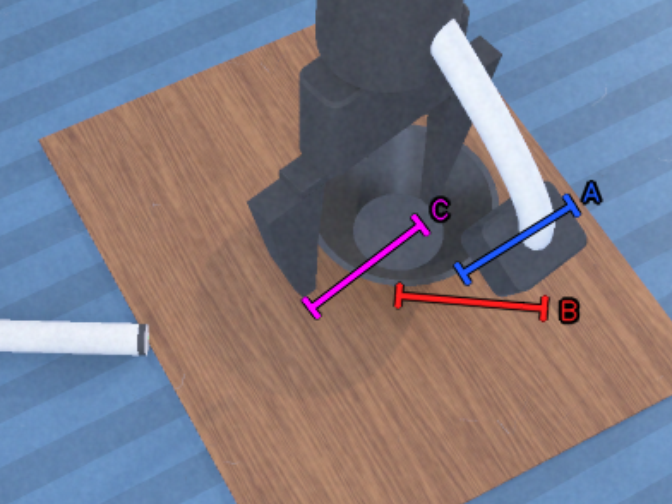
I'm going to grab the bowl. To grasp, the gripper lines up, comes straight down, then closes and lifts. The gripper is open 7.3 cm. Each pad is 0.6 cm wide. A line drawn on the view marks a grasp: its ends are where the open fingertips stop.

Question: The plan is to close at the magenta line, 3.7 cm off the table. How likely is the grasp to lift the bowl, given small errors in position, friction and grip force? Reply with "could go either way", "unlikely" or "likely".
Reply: unlikely
